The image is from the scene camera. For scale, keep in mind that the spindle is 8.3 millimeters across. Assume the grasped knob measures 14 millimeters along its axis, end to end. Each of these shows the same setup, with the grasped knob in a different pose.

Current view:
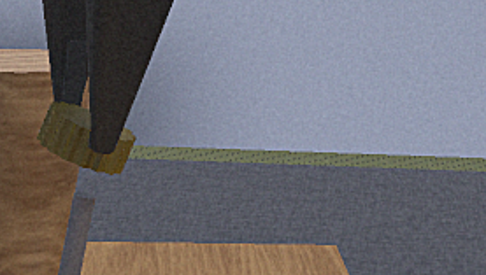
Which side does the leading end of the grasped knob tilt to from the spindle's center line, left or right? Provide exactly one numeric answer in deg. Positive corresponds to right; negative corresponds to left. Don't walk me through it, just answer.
-11
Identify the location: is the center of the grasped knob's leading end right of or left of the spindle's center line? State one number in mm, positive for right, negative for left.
-4.8
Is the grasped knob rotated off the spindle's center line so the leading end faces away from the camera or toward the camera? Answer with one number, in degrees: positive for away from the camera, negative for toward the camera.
0
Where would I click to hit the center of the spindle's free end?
(84, 194)

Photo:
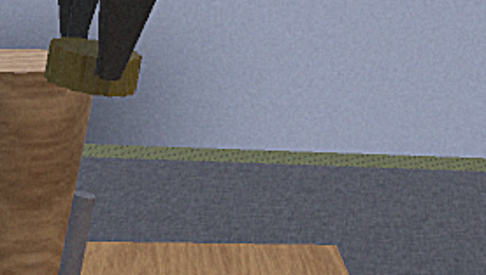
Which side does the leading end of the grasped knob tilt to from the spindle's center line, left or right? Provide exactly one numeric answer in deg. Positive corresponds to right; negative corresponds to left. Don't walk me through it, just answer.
1
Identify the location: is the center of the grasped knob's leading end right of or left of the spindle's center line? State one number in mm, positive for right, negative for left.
-6.0
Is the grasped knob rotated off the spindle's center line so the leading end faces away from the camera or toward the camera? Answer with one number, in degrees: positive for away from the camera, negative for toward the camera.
0
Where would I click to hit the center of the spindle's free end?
(84, 194)

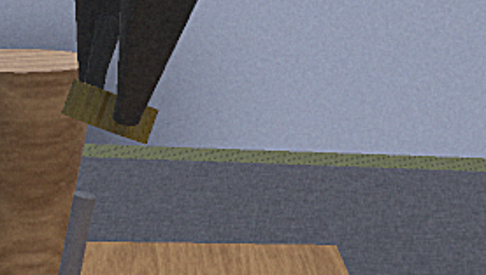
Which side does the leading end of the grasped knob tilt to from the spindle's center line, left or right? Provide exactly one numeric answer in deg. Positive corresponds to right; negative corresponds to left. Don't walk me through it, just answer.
-9
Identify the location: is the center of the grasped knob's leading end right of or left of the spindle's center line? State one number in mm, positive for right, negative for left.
2.1
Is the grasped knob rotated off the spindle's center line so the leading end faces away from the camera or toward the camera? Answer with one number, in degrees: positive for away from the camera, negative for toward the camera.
-12
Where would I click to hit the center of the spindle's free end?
(84, 194)

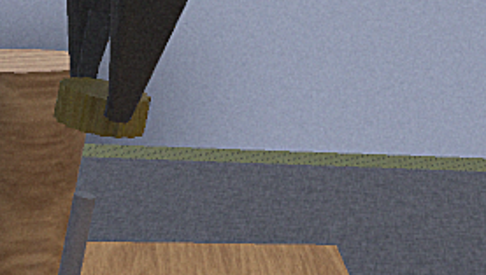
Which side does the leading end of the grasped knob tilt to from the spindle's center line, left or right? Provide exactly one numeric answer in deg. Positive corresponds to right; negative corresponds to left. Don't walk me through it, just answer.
0
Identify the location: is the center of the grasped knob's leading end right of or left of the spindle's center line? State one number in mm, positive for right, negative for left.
0.0
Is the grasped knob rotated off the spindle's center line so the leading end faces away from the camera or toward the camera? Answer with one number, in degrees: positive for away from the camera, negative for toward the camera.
0
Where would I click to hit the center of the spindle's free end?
(84, 194)

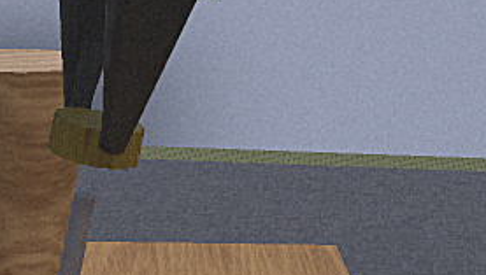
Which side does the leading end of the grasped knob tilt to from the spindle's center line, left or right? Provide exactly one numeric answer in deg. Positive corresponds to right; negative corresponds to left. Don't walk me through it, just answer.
0
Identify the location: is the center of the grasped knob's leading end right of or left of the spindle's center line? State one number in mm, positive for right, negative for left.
0.0
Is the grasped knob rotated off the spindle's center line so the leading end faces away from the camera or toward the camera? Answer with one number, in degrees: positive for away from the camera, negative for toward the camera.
0
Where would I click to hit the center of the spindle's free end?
(84, 194)

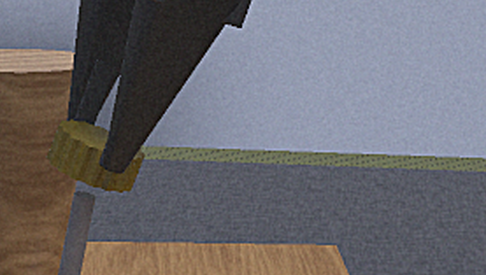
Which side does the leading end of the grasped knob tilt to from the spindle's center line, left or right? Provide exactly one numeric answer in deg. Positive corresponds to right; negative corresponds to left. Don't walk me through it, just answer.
-10
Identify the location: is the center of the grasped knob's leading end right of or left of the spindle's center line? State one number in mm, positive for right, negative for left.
0.1
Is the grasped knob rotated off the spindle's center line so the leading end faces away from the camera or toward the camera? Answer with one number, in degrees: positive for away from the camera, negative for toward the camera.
1
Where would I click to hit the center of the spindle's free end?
(84, 194)

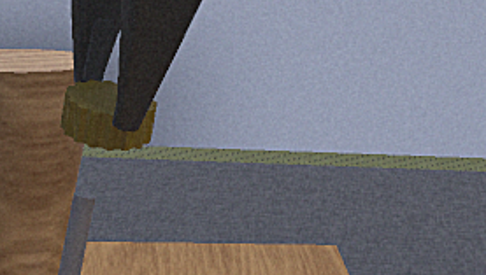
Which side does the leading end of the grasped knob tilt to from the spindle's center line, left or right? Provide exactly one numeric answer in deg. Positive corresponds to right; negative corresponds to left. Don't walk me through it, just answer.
2
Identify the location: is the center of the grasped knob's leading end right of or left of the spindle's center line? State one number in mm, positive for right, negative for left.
3.1
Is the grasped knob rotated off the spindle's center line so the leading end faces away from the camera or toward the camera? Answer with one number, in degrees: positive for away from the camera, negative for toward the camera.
10
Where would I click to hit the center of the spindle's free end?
(84, 194)
